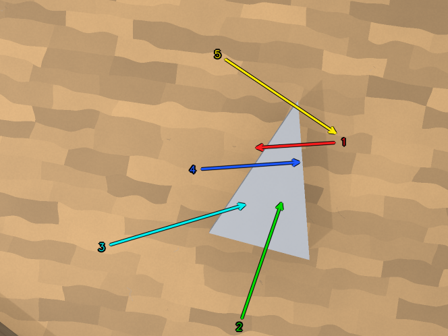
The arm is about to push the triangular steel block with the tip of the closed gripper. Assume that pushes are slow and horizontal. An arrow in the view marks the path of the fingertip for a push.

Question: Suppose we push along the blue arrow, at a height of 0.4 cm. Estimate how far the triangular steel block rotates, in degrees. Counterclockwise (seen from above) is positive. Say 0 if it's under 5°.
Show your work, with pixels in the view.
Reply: The push goes from [201, 169] to [298, 162].
In the view, it goes mostly right.
The center of mass is at [270, 197].
The push's line passes above the center of mass.
Pushing right, above the center of mass, turns it clockwise.
Answer: -40
